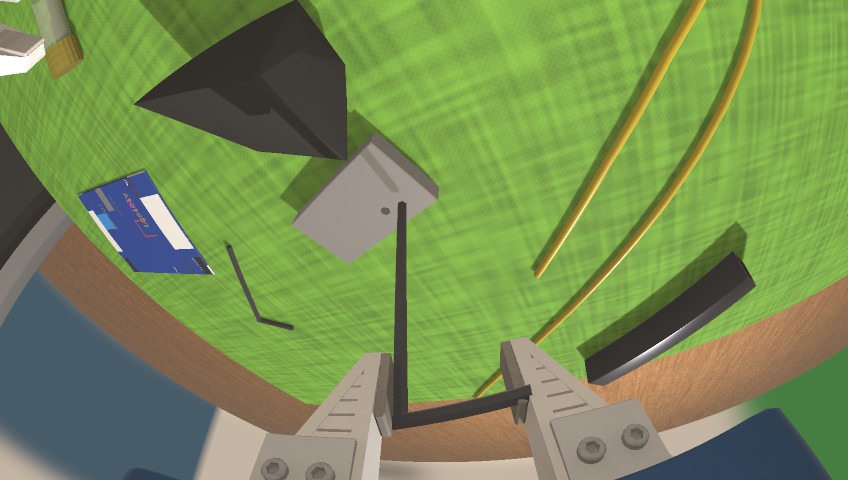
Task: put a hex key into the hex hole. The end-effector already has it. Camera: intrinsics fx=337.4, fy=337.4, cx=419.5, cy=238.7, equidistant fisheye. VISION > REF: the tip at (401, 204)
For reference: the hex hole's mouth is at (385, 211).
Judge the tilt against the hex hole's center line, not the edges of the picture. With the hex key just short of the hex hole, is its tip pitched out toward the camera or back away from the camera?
Back away from the camera

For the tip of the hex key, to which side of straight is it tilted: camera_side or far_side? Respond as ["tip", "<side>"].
["tip", "far_side"]

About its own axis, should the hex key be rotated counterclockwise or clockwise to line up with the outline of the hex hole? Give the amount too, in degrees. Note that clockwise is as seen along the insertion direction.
Unclear from this view: somewhere between 2° counterclockwise and 36° counterclockwise. A closer look or another angle would help.

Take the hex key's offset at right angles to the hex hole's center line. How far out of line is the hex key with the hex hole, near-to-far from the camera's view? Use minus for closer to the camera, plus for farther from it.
-8 mm

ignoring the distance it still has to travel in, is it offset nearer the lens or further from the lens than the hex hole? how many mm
nearer the lens, 8 mm

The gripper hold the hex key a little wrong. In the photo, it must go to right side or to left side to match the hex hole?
Left side
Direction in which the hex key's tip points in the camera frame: [-0.03, -0.64, 0.77]
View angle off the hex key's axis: 34°
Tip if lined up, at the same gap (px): (383, 217)
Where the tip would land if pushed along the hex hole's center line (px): (403, 198)
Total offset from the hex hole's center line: 10 mm
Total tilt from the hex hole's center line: 9°
